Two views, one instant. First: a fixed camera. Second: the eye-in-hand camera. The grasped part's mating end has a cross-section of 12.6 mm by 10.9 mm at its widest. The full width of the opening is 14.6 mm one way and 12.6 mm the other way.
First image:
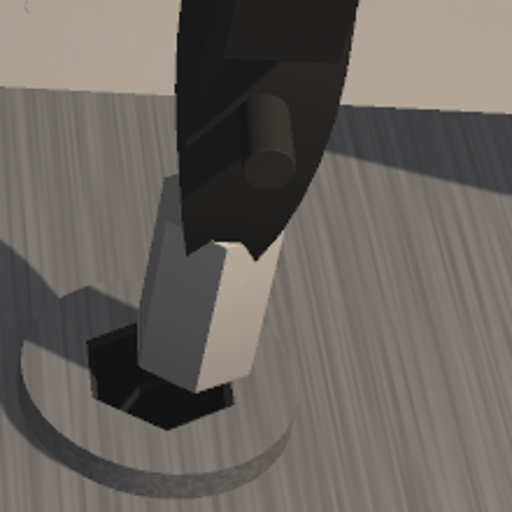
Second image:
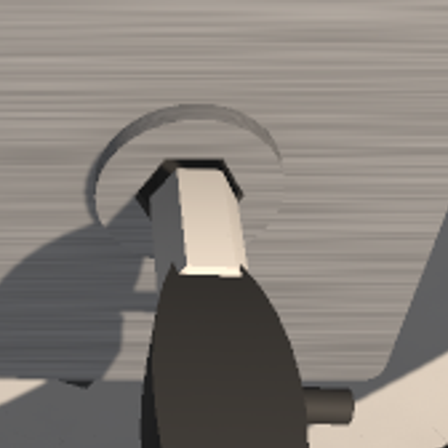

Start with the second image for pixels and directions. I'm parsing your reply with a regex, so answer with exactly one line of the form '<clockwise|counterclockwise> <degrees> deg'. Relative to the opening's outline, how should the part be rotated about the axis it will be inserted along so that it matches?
counterclockwise 3 deg
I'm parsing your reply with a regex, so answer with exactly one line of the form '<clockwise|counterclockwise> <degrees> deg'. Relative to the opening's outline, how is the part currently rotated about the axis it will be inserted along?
clockwise 3 deg
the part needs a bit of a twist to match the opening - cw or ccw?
ccw
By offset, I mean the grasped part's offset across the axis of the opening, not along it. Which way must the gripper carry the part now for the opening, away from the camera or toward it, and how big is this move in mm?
Away from the camera, 2.6 mm.
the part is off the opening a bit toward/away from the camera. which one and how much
toward, 2.6 mm
